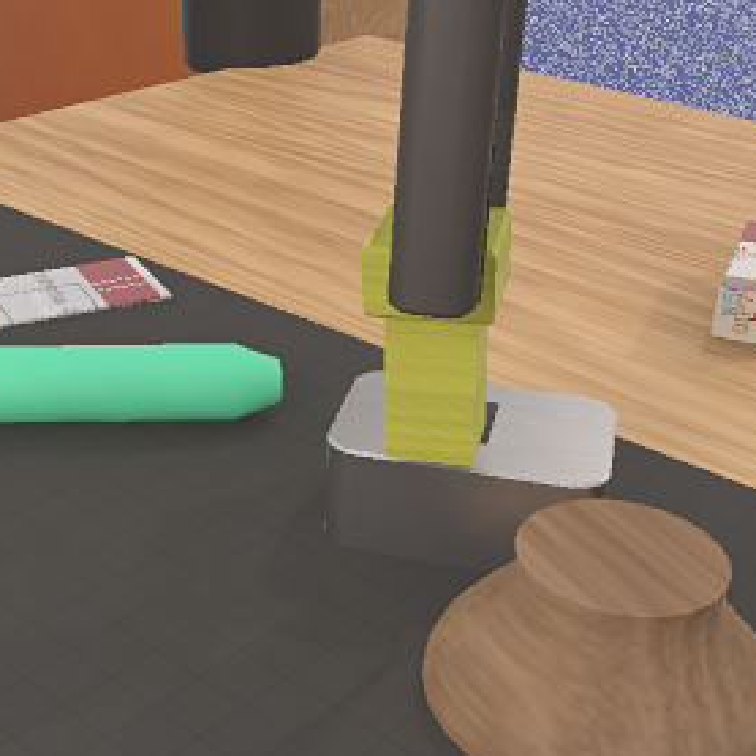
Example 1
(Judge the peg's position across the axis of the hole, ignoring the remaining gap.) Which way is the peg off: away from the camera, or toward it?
toward
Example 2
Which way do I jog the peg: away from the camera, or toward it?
away
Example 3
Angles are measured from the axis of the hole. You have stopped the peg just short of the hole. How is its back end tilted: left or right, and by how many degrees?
Left, 3°
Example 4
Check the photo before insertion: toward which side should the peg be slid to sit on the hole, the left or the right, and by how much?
The right, 2.3 mm
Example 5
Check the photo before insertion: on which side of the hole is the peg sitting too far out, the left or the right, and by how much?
The left, 2.3 mm
